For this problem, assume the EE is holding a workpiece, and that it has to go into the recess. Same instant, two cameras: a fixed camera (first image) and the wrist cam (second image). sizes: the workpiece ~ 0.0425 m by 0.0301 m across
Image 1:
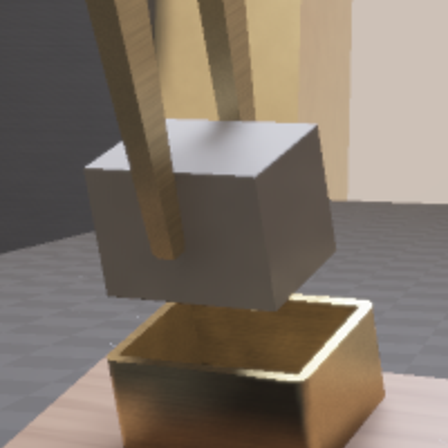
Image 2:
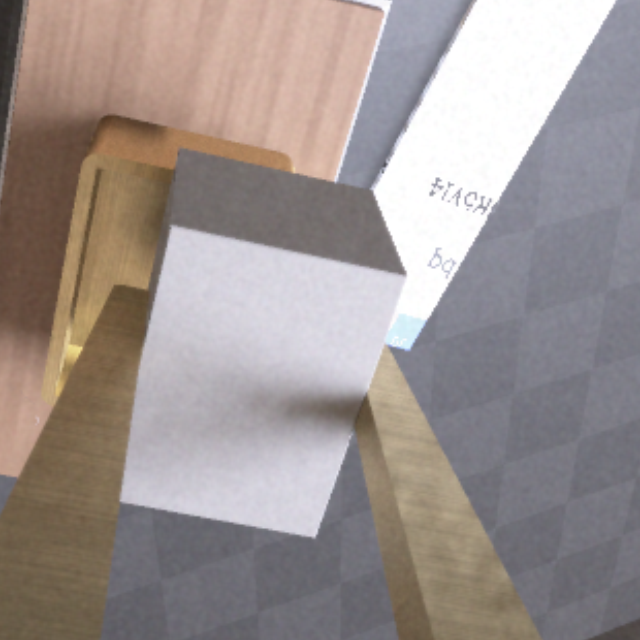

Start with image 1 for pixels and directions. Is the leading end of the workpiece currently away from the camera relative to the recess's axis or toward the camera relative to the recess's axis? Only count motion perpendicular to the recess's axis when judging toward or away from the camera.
away
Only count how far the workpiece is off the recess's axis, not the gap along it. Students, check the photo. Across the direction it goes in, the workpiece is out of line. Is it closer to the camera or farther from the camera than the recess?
Farther
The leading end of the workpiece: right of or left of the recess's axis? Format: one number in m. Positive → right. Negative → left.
-0.0018
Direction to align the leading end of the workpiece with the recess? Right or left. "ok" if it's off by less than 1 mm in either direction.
right
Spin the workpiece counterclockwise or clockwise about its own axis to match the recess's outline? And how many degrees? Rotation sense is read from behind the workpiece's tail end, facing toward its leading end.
0.0 deg
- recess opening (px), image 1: [240, 330]
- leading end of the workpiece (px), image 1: [222, 274]
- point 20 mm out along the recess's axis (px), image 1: [226, 245]
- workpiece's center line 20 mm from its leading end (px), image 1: [208, 191]
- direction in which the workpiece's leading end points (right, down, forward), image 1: [0.15, 0.96, 0.24]
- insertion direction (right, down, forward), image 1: [0.15, 0.96, 0.24]
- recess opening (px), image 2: [165, 307]
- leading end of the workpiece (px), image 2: [243, 291]
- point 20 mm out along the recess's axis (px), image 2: [159, 367]
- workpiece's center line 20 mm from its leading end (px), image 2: [246, 354]
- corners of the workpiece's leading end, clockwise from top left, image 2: [179, 146], [372, 190], [299, 417], [126, 383]
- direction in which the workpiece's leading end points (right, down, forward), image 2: [0.00, -0.45, 0.89]
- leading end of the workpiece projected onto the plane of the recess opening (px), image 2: [242, 272]
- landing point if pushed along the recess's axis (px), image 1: [227, 303]
